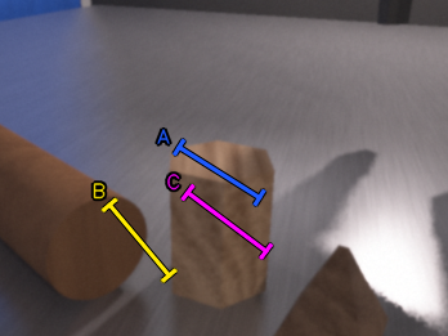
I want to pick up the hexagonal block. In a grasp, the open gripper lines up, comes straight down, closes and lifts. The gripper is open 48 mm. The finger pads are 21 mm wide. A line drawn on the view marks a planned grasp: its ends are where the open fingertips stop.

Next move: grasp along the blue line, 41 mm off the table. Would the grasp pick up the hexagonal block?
Yes
